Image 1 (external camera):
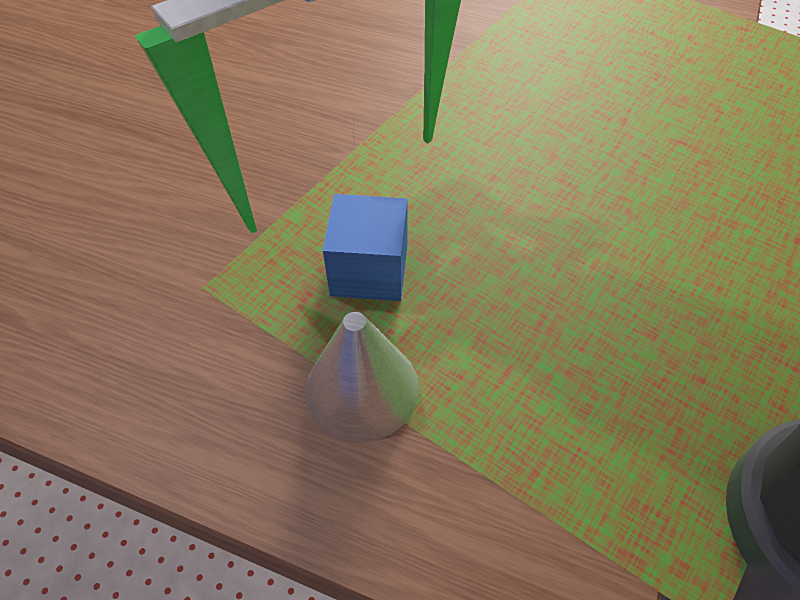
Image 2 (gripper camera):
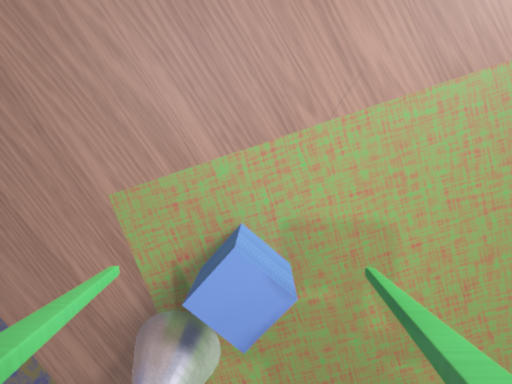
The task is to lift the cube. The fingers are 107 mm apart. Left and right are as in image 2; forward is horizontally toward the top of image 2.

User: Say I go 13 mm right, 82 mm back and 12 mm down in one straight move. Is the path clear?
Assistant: No
